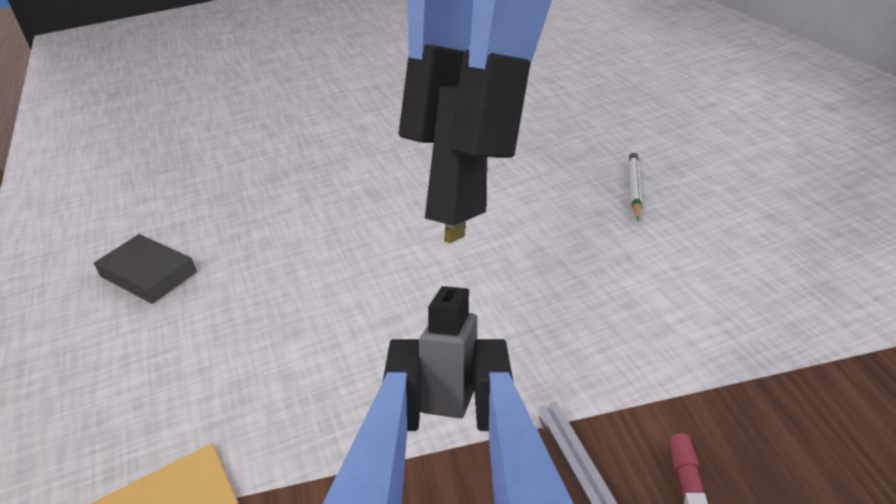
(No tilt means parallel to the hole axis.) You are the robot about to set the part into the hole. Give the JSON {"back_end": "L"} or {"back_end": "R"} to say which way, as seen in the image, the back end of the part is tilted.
{"back_end": "R"}
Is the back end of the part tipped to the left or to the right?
right
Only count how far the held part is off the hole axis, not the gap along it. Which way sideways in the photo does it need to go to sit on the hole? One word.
left
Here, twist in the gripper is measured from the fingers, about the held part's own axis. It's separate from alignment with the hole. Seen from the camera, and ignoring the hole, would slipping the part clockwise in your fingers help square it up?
Yes
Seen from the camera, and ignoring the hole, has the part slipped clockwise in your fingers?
No
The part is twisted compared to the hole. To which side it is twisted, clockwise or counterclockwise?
Clockwise
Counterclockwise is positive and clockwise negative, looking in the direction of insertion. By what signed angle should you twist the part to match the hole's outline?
+19°
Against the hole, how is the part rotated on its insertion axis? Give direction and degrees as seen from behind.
Clockwise 19°
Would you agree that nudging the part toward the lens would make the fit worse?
No
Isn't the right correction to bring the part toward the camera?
Yes
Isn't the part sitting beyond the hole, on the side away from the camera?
Yes
